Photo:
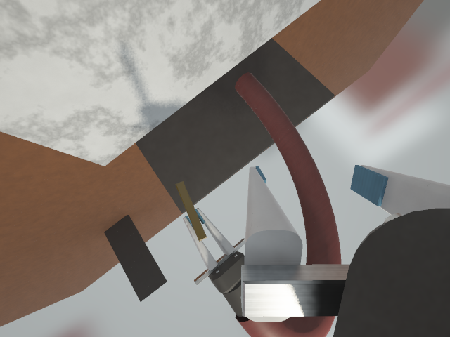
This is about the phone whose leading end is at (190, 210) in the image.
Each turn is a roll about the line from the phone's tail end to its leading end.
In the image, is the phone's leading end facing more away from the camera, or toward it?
Toward
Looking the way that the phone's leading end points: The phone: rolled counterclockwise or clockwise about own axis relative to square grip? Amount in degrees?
11.1° counterclockwise
